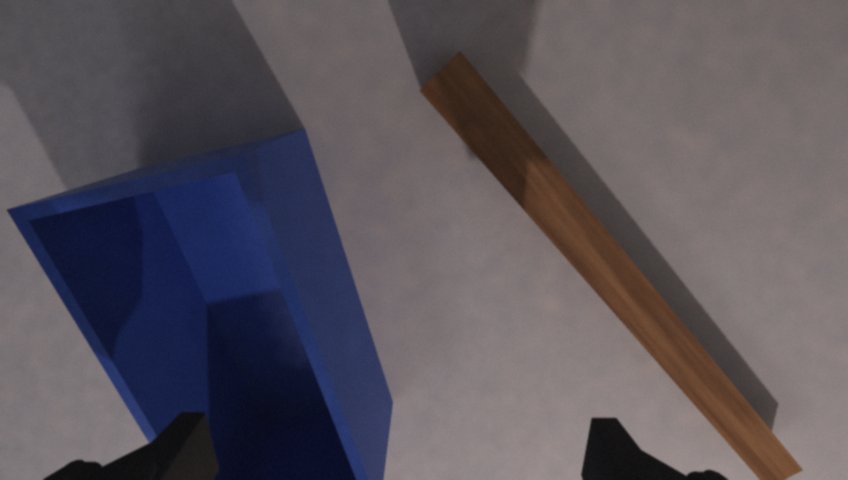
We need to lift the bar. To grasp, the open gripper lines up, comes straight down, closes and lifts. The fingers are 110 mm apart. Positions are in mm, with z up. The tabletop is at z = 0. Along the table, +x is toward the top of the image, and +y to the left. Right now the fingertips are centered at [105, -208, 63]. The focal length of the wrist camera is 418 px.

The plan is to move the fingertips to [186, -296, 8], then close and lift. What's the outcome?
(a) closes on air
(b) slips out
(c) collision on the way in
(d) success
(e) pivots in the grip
c

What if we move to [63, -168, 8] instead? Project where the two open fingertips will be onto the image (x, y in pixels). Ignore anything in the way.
[201, 410] and [441, 414]

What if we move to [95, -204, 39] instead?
[239, 408] and [547, 412]
